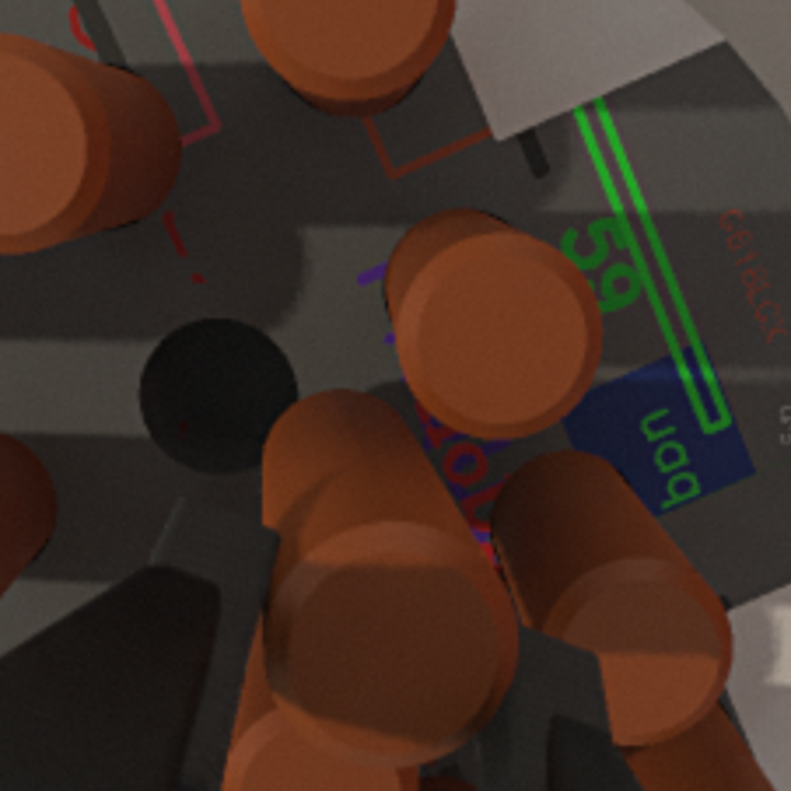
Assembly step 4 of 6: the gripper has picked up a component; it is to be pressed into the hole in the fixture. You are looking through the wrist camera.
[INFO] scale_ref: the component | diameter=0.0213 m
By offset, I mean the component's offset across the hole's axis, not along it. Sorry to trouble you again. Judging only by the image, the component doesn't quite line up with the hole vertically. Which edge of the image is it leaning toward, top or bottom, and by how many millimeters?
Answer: Bottom, 8.2 mm

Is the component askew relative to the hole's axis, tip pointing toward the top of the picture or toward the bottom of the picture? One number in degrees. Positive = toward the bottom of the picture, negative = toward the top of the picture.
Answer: 1

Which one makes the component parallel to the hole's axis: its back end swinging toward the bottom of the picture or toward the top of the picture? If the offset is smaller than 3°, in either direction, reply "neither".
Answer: neither

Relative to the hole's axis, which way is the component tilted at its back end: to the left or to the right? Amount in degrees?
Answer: 4° right

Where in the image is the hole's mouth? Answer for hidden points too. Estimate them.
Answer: (219, 397)

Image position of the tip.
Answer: (340, 464)

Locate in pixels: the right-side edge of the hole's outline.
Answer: (298, 396)

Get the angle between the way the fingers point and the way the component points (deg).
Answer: 13

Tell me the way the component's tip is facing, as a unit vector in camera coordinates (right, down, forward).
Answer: [-0.13, -0.19, 0.97]

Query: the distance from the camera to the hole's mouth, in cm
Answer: 21.9 cm

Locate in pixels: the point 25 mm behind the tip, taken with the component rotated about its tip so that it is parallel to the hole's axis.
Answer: (337, 504)

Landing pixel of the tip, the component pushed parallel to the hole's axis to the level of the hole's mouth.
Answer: (340, 453)

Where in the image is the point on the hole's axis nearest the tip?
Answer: (214, 406)
